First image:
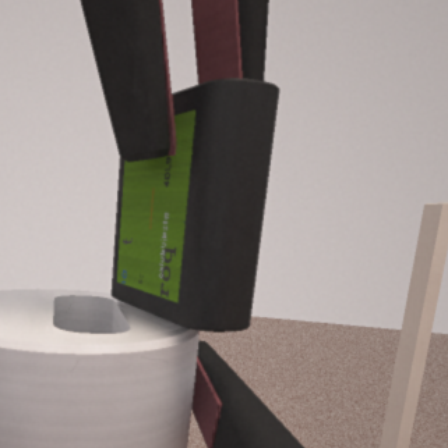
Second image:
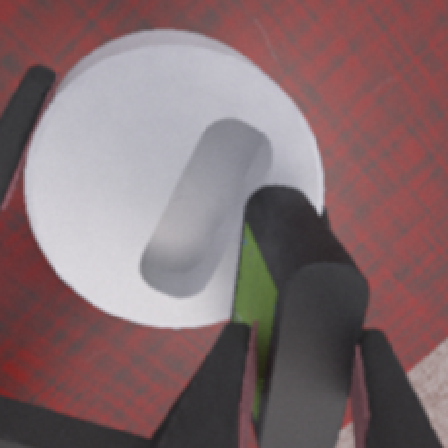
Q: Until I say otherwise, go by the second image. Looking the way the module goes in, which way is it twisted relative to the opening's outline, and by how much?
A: Counterclockwise, 20.0°
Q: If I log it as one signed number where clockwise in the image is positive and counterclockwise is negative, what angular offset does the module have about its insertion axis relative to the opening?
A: -20.0°
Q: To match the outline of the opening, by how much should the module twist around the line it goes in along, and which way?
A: Clockwise, 20.0°.
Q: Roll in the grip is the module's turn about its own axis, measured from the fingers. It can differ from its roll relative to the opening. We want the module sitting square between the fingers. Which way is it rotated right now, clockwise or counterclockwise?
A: Right now it's rotated clockwise, by 6.6°.
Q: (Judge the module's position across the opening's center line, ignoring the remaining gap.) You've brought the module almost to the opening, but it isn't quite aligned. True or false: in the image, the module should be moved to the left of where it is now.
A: True
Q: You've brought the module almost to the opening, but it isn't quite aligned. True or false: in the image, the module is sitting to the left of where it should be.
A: False
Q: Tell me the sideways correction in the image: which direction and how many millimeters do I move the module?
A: Left, 9.5 mm
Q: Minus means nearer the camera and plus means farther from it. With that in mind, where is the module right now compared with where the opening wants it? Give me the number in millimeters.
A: +19.6 mm
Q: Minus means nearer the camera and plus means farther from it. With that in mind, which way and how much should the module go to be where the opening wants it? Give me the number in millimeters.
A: -19.6 mm
